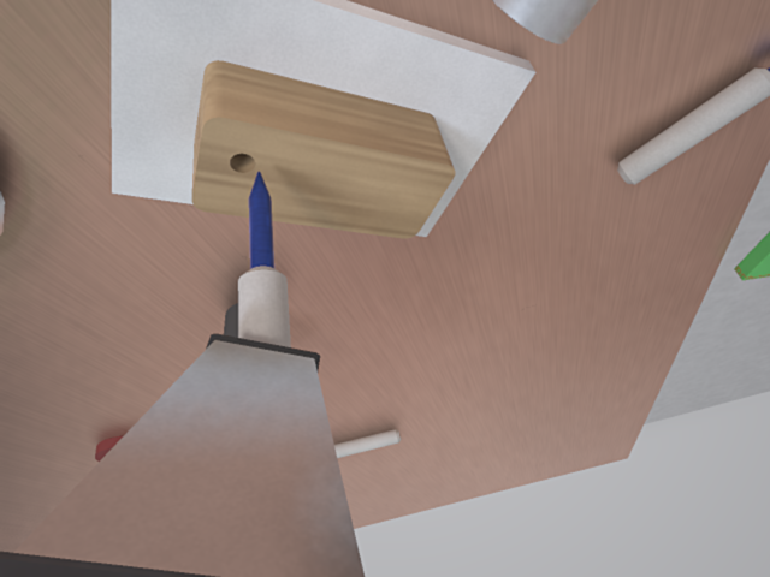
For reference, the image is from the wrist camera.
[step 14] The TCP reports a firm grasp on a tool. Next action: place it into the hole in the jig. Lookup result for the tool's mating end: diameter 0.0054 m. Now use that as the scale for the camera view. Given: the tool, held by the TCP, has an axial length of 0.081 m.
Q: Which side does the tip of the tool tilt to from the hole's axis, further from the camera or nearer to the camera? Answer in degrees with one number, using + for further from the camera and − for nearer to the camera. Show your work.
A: Tip at (259, 172)
30 mm back along its center line: (263, 280)
If it were straight, that would be at (265, 268)
The difference has a component of 13.7 px further from the camera
At about 2.8 px/mm, that's 13.7 / 2.8 = 4.9 mm
Its back end leans asin(4.9 / 30) = 9° that way, so its tip points nearer to the camera
Final answer: -9
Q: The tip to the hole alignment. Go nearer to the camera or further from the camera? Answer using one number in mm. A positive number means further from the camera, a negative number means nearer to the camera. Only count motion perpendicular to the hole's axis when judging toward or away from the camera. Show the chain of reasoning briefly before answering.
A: Tip at (259, 172), hole at (242, 163)
Gap along the axis ≈ 5.4 mm
Pushed straight in, it lands at (258, 157)
Its miss has a component of 5.6 px nearer to the camera
Scale that way ≈ 3.11 px/mm
Offset = 5.6 / 3.11 = 1.8 mm
Final answer: 1.8
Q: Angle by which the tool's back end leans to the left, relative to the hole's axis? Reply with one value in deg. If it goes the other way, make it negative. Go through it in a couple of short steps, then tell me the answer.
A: Tip at (259, 172)
30 mm back along its center line: (263, 280)
If it were straight, that would be at (265, 268)
The difference has a component of 2.8 px to the left
At about 4.72 px/mm, that's 2.8 / 4.72 = 0.6 mm
Its back end leans asin(0.6 / 30) = 1° that way, so its tip points to the right
Final answer: 1
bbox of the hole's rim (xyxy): [229, 153, 255, 172]
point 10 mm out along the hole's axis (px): (243, 191)
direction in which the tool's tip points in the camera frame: [-0.13, -0.89, 0.43]
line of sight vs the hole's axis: 41°
